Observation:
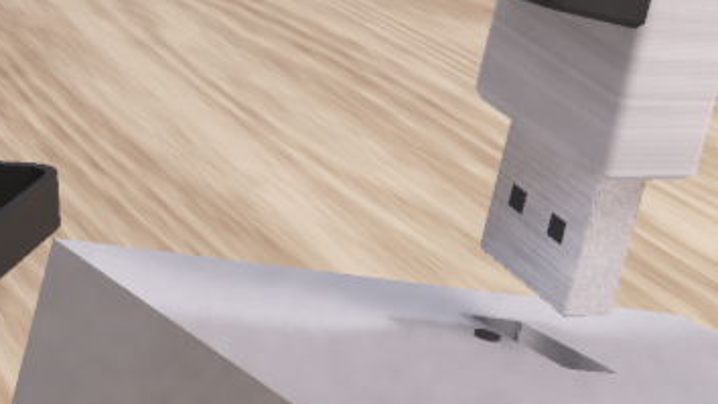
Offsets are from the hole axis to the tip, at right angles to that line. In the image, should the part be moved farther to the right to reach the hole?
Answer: Yes
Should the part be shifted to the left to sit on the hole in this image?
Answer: No
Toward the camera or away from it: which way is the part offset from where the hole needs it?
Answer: Away
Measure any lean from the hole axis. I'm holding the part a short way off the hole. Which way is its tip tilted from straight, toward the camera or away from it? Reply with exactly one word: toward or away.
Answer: away
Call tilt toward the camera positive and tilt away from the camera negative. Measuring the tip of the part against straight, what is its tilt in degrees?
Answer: -12°
